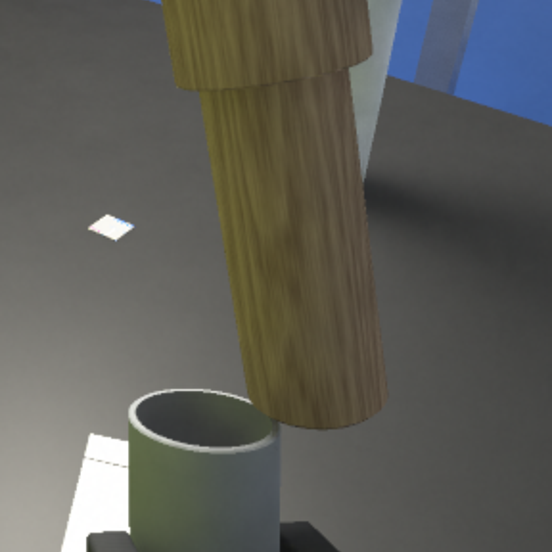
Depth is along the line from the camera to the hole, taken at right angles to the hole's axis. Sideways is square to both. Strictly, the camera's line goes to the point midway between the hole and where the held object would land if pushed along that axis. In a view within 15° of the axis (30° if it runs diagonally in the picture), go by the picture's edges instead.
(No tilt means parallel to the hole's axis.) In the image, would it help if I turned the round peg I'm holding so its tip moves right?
No

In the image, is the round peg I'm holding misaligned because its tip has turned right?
Yes

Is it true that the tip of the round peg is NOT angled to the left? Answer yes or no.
yes

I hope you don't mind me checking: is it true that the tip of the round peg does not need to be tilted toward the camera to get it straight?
No

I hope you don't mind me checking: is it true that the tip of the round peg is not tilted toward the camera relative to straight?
Yes

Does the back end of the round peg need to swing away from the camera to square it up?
Yes

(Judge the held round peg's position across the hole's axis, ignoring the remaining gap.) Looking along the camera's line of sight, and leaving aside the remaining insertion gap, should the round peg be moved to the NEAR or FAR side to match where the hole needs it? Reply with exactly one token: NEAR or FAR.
NEAR

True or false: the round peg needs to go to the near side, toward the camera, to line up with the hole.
True

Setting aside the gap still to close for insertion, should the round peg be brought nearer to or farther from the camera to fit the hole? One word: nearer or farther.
nearer

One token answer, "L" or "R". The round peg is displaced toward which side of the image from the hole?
R
